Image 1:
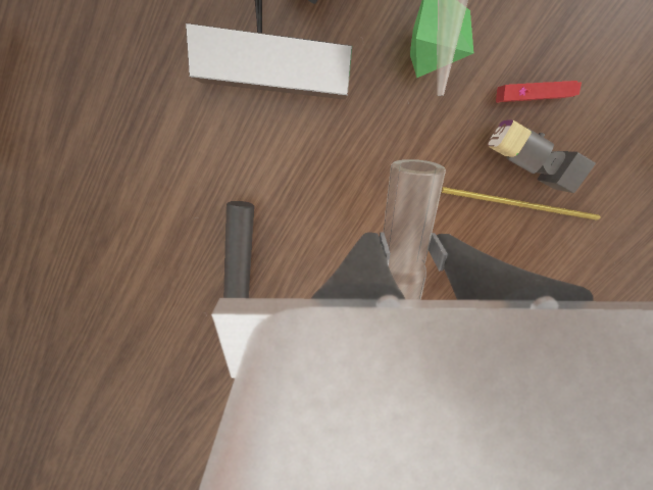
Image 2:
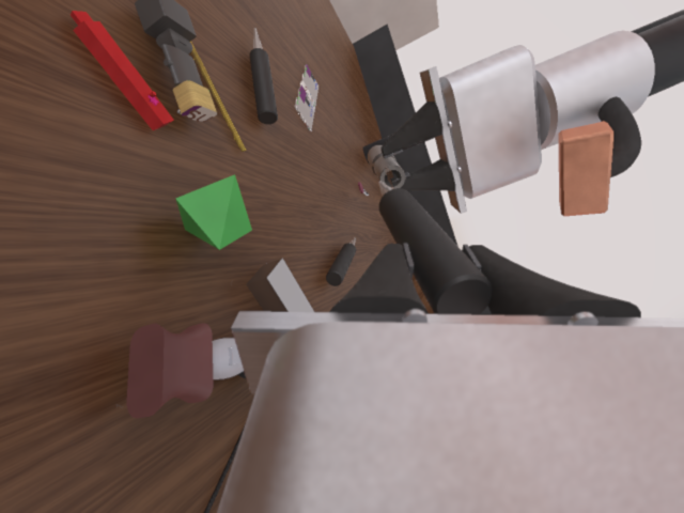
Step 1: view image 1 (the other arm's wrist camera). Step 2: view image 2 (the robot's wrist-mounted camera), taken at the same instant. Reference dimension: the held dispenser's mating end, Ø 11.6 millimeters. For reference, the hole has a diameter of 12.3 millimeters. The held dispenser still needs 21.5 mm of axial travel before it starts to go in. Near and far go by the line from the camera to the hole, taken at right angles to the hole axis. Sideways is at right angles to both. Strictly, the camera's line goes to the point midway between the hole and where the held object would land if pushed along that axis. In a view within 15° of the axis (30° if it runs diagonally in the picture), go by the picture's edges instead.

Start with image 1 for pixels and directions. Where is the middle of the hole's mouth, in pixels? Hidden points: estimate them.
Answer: (417, 166)

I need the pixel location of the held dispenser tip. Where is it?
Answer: (440, 95)

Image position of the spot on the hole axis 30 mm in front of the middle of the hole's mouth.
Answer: (435, 63)

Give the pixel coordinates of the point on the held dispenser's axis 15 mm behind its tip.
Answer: (447, 40)

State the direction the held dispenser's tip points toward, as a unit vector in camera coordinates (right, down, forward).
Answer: [0.05, 0.83, 0.56]

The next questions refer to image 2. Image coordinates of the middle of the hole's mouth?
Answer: (392, 178)

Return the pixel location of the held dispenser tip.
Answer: (380, 182)

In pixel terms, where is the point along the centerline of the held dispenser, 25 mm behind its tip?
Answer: (389, 196)

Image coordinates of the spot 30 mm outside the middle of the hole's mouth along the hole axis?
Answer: (400, 190)

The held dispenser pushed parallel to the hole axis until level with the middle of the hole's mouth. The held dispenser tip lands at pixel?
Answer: (376, 175)

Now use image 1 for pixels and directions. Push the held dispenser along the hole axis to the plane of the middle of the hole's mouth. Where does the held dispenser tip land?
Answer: (428, 159)

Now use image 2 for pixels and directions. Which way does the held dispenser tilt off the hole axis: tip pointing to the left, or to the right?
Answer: left

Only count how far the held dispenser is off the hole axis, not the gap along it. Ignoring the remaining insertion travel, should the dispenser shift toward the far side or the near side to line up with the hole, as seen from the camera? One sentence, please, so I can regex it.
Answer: It should shift toward the far side.

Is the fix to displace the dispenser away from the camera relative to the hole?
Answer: Yes

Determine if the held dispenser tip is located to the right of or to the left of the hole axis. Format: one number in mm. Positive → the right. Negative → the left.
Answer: -8.5

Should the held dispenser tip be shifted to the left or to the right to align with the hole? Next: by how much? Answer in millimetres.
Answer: 8.5 mm right

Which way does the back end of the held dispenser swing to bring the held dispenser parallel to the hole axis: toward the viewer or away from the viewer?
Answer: toward

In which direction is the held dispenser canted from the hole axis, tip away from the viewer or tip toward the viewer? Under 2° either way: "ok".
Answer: toward

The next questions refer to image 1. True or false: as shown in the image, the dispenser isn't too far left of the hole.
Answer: True
